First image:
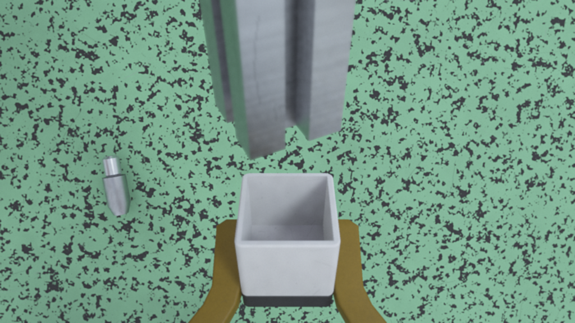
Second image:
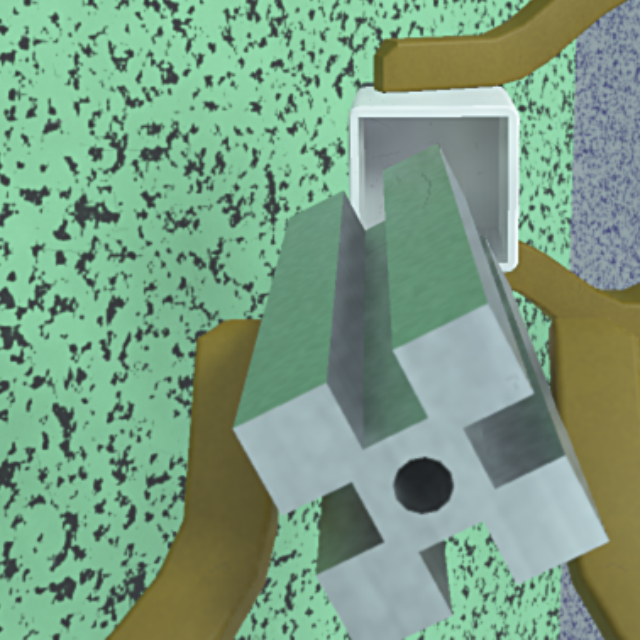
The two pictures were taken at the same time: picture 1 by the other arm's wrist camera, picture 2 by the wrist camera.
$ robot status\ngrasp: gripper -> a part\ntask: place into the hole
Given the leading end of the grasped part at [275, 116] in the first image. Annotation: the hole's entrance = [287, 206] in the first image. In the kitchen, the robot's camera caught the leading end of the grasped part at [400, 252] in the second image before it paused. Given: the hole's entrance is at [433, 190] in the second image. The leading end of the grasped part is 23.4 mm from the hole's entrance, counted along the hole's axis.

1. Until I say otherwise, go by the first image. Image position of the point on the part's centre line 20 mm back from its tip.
[273, 28]
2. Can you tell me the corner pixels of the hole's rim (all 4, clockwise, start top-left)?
[247, 176], [327, 176], [334, 240], [240, 240]
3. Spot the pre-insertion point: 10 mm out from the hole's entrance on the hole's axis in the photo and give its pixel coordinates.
[287, 176]
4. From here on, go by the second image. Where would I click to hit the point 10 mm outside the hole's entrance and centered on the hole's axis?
[434, 207]
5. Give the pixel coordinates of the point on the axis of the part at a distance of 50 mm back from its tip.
[416, 413]
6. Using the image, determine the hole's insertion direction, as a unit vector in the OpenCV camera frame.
[0.01, -0.18, 0.98]
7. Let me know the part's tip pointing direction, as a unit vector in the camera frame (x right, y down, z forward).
[-0.02, -0.18, 0.98]
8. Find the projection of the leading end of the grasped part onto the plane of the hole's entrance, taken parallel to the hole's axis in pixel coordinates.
[402, 208]
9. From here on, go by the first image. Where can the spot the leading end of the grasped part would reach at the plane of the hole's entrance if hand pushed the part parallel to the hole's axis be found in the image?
[277, 192]
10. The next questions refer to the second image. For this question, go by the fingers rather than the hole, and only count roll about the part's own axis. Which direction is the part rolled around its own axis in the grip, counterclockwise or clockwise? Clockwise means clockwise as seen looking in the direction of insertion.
Counterclockwise
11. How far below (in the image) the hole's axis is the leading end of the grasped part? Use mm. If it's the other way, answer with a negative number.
2.5
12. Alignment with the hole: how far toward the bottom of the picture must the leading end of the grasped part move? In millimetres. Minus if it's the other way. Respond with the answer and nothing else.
-2.5
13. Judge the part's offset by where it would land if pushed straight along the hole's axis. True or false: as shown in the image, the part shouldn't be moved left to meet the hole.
True
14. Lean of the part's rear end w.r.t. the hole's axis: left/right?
Right
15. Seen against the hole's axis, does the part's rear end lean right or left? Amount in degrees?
Right, 2°
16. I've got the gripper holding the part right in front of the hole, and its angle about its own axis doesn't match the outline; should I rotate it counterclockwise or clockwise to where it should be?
Rotate it 26° clockwise.
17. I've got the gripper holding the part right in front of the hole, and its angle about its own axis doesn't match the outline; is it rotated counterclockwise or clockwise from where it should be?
It's rotated 26° counterclockwise from where it should be.
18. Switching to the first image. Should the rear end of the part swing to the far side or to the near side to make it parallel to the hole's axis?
Far side
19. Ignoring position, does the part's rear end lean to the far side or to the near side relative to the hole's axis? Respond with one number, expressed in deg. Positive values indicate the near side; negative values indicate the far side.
2
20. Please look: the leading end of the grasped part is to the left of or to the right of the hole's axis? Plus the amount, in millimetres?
Left, 2.4 mm
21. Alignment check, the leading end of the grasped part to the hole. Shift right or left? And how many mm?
Right, 2.4 mm
